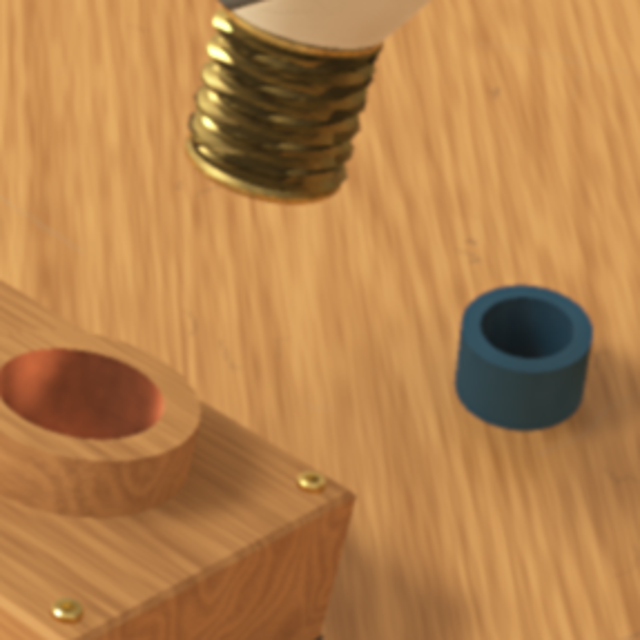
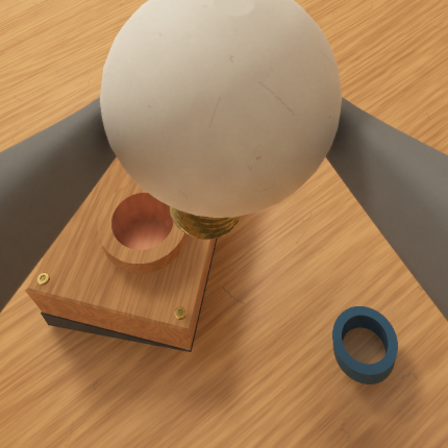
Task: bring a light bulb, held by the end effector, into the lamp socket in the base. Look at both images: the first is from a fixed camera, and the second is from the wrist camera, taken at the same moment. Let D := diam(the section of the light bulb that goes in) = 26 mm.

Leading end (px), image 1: (262, 167)
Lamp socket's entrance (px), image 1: (80, 392)
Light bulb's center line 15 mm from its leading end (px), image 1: (286, 77)
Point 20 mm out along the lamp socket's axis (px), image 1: (100, 279)
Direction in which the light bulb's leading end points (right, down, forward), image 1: [-0.23, 0.79, 0.56]
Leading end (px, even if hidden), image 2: (205, 206)
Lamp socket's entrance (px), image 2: (142, 219)
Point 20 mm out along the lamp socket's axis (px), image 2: (139, 196)
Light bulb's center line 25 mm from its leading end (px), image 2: (210, 169)
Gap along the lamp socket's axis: 34.1 mm
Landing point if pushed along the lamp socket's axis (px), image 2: (203, 246)
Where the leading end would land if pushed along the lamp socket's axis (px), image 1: (221, 357)
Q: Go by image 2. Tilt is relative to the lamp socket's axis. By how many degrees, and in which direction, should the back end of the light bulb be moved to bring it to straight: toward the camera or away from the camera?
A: 2°, away from the camera
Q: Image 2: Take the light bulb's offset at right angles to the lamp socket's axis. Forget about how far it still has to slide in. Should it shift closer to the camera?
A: No
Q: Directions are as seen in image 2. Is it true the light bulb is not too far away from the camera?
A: Yes
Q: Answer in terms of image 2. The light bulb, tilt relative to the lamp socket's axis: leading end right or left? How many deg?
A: 1 deg left
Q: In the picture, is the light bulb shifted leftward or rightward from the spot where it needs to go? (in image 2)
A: It's shifted rightward.
